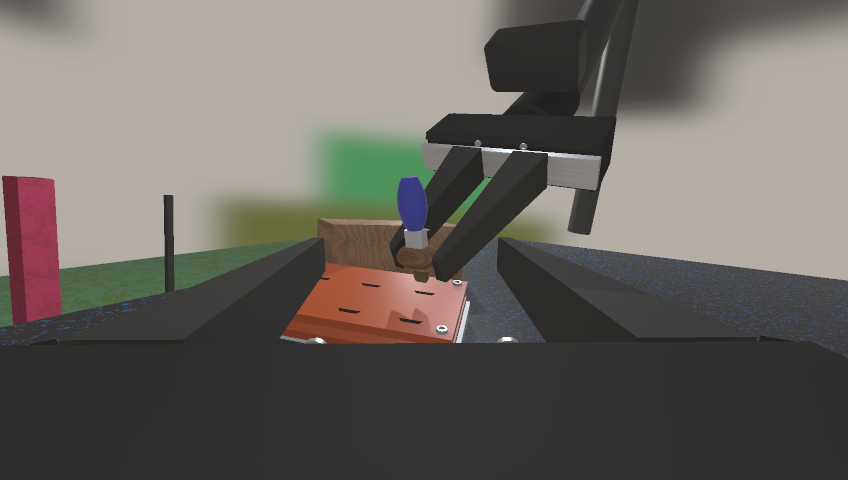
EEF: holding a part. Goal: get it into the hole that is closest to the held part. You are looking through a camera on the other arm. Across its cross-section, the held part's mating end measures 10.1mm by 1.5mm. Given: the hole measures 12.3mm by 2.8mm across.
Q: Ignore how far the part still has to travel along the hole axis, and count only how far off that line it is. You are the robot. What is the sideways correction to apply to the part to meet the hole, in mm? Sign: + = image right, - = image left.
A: +2.2 mm

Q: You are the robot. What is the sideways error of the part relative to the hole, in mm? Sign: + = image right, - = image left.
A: -2.2 mm

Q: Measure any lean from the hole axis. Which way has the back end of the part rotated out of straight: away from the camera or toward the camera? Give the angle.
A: Away from the camera, 2°

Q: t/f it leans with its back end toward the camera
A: false

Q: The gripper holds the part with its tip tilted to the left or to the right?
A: The tip is tilted to the right.

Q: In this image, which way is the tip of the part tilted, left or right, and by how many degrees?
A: Right, 8 degrees

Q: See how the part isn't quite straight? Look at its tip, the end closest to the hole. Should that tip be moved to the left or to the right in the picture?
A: Left

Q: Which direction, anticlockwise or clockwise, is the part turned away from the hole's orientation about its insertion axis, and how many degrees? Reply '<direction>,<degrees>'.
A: clockwise,21
